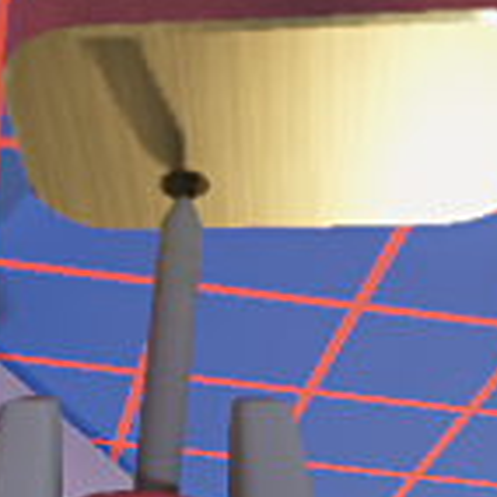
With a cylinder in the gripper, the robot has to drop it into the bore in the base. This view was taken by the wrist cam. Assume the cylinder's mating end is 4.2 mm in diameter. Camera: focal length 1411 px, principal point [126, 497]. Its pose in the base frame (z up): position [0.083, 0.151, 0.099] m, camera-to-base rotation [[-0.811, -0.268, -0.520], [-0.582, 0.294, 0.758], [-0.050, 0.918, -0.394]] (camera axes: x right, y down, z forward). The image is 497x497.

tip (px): [183, 202]
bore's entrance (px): [183, 185]
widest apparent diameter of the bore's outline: 52 px
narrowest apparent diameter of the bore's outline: 31 px
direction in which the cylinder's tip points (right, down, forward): [0.10, -0.97, 0.24]
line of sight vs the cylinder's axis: 64 degrees
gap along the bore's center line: 1.9 mm
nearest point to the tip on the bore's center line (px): [182, 202]
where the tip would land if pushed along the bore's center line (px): [184, 185]
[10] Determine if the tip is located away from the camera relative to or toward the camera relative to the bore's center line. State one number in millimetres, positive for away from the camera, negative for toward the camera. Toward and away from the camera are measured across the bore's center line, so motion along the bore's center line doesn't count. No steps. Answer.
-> 0.1
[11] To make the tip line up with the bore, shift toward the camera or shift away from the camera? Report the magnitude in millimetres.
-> toward, 0.1 mm
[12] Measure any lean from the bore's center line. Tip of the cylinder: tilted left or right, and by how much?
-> Right by 3°
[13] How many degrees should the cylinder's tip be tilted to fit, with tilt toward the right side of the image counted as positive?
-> -3°
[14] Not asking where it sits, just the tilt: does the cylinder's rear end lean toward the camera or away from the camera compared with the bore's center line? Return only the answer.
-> away
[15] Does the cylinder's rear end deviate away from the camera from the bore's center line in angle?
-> yes
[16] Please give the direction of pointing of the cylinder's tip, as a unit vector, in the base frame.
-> [0.05, -0.16, -0.99]
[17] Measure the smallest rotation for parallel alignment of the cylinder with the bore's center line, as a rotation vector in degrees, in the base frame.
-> [9, 3, 0]
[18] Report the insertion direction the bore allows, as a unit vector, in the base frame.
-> [0.00, 0.00, -1.00]
